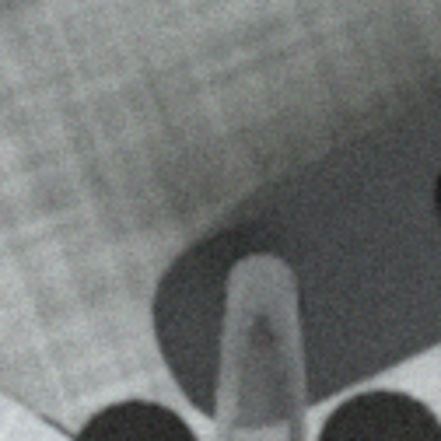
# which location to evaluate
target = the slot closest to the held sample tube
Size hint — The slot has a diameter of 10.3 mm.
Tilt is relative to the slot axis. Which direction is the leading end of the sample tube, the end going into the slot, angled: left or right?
left
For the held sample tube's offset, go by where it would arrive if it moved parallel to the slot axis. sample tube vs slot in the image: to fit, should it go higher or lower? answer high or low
low
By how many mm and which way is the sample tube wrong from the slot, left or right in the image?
1.0 mm right
